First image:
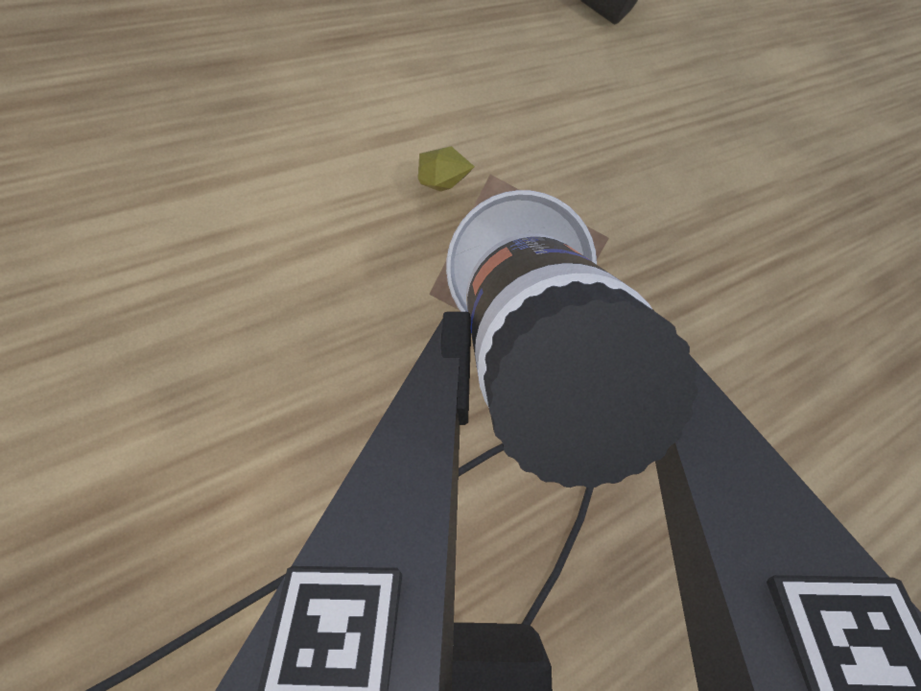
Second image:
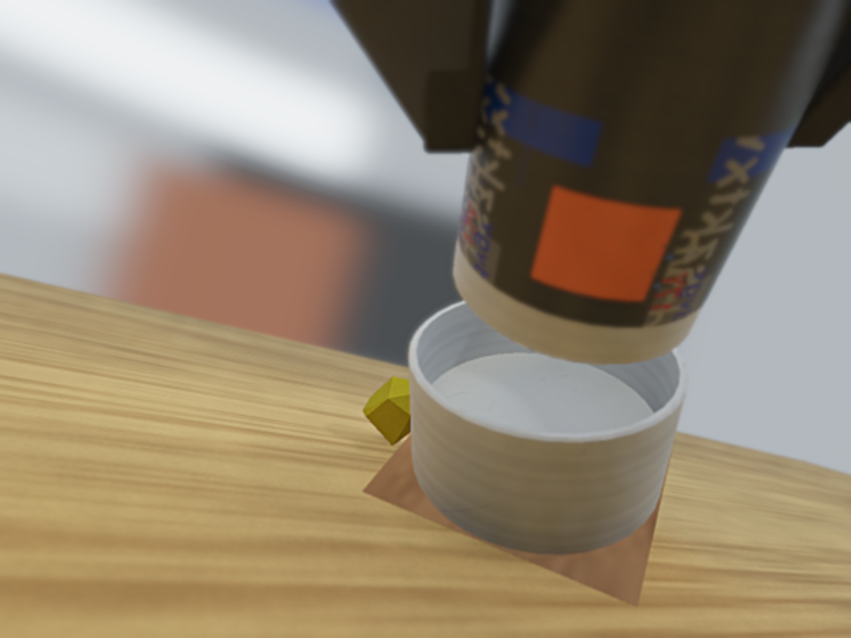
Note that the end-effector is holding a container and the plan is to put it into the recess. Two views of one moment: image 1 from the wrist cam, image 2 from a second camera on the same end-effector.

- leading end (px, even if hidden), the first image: x=527, y=294
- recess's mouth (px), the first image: x=520, y=267
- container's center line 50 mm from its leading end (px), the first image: x=570, y=363
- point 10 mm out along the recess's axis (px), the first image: x=522, y=268
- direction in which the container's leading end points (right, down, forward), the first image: [-0.04, -0.35, 0.94]
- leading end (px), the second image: x=567, y=292
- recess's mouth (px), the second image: x=543, y=349
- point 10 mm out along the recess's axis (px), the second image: x=548, y=299
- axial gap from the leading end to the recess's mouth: 15 mm
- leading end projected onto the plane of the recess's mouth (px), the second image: x=558, y=373
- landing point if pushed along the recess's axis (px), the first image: x=524, y=291

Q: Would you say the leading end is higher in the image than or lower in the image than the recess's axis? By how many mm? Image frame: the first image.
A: lower, 7 mm

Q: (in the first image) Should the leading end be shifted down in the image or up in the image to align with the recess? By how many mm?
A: up, 7 mm

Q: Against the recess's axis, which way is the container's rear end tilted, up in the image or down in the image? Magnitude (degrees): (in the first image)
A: down, 11°

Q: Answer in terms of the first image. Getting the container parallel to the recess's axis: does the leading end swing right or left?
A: right

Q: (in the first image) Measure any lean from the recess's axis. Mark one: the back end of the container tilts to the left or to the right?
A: right

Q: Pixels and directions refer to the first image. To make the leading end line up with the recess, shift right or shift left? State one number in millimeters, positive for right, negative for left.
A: -1
